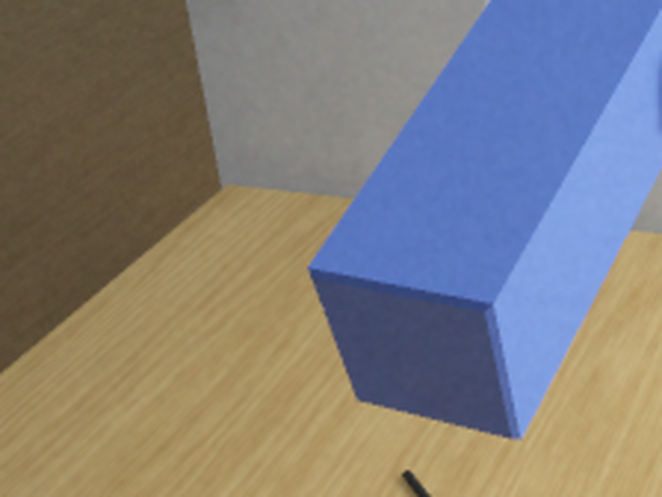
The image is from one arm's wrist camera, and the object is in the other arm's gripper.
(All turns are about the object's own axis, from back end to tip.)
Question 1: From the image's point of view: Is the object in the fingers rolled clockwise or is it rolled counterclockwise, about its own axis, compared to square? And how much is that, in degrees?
4.1° clockwise

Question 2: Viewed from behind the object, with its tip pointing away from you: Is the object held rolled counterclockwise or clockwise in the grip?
Counterclockwise

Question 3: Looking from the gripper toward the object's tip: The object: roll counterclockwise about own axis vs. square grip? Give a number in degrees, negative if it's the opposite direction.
+4.1
